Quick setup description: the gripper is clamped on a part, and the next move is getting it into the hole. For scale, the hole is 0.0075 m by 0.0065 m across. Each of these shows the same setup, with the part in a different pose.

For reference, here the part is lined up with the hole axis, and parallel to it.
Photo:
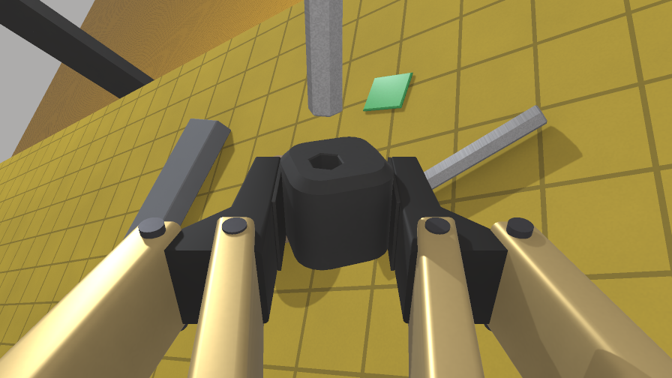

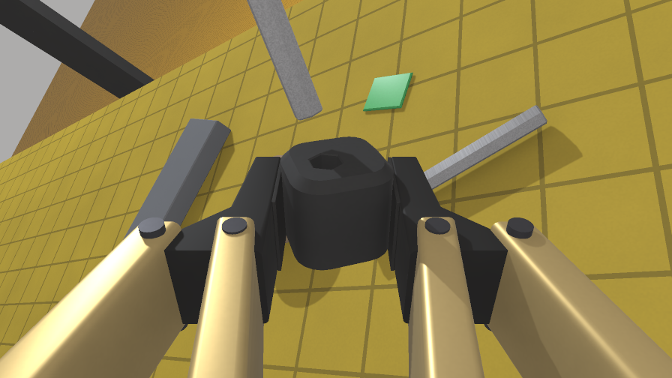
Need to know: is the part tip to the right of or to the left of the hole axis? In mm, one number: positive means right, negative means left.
-3.4

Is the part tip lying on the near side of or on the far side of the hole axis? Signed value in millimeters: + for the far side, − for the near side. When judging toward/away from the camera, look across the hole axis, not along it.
10.9

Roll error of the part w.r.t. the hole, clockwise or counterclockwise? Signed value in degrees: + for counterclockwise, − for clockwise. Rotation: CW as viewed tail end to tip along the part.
0

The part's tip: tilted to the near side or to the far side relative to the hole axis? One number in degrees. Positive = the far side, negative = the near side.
-8
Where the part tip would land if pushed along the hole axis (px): (310, 139)

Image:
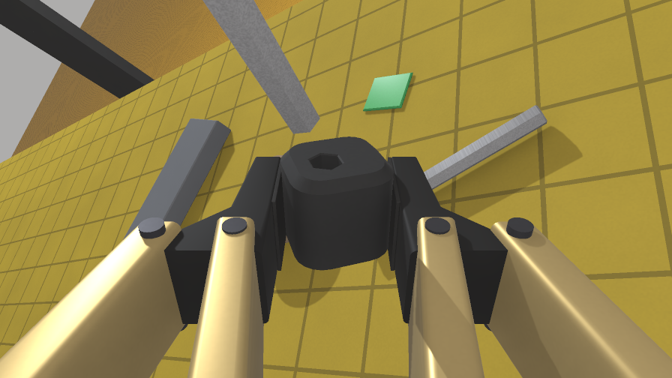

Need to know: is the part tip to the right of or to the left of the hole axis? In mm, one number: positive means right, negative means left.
-4.3

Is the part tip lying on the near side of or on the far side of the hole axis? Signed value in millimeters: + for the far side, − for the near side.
-2.1

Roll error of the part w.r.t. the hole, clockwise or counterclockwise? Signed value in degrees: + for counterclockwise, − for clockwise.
2

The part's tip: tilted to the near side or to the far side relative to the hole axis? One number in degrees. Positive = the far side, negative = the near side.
30
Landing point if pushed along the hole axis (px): (306, 166)

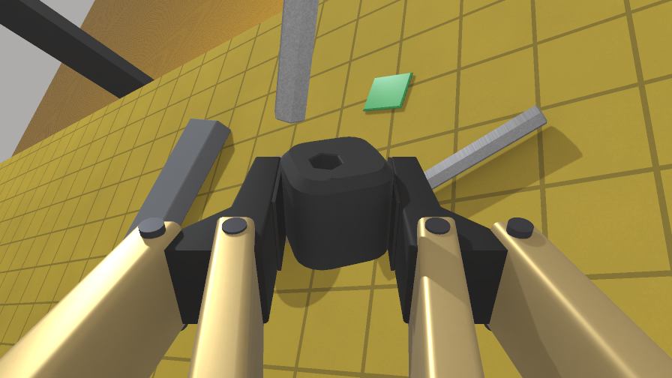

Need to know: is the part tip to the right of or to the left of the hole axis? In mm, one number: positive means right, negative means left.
-7.5

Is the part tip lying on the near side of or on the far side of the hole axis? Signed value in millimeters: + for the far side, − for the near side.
3.5

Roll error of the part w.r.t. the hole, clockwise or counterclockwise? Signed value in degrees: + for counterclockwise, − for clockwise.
-9

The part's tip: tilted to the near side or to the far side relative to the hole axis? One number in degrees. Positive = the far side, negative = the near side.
1
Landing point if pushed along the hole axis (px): (291, 154)

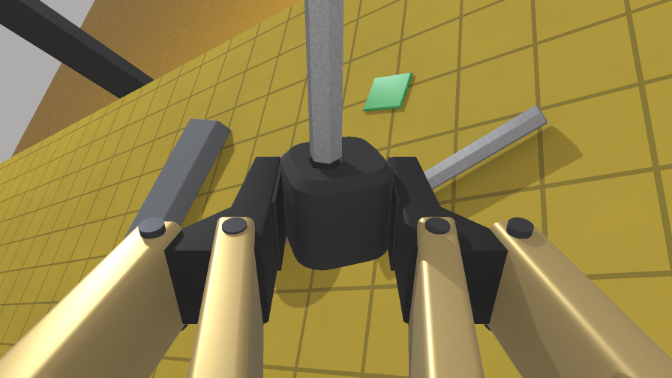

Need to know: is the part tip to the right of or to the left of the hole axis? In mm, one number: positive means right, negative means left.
0.0

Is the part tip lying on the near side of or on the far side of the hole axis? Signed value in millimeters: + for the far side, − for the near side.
-0.1

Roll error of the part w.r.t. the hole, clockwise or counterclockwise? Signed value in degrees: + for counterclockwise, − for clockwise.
-3

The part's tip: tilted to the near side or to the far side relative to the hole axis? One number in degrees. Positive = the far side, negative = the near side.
5
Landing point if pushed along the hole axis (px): (325, 161)

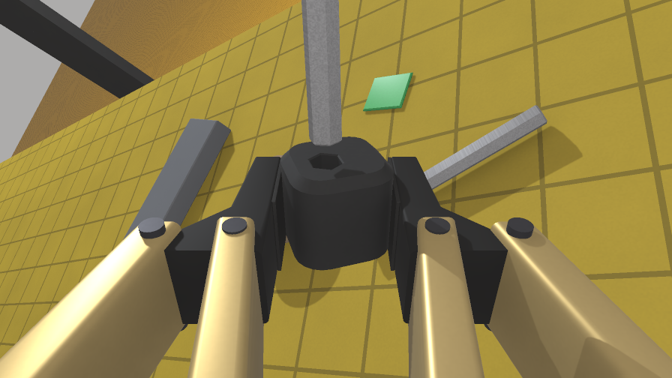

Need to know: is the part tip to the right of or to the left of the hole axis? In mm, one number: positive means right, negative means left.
0.0

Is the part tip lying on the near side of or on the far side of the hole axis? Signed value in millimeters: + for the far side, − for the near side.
0.1

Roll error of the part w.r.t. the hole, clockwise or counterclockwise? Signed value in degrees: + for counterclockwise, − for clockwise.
0

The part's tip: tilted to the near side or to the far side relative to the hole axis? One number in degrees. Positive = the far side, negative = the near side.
-5
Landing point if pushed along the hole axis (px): (325, 160)

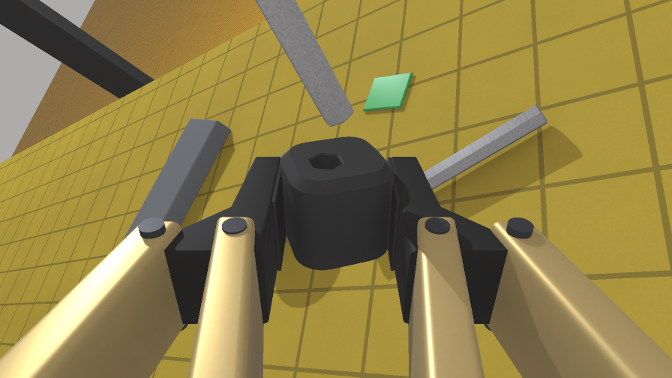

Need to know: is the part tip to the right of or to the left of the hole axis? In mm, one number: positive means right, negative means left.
3.1

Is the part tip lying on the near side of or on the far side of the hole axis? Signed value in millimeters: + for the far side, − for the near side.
3.9

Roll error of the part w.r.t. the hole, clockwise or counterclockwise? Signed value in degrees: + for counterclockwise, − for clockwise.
0

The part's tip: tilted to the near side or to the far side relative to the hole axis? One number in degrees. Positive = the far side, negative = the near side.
5
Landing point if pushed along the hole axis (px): (339, 152)

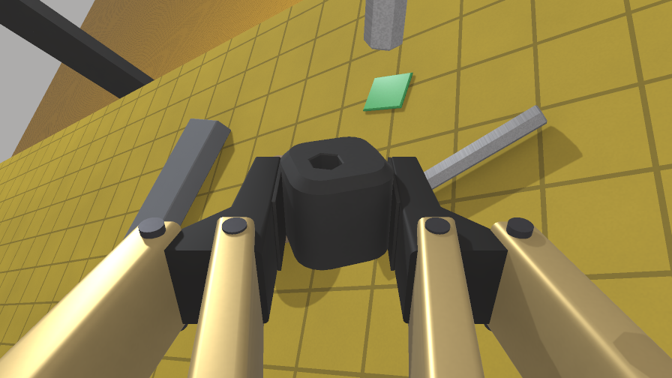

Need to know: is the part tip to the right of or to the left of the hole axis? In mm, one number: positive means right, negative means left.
10.9

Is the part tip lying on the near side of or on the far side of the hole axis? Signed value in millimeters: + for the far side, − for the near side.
-2.7

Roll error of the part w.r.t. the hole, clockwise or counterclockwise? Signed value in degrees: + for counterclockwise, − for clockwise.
-1

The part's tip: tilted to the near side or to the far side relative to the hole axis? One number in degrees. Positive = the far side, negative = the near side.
9
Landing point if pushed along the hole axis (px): (376, 167)
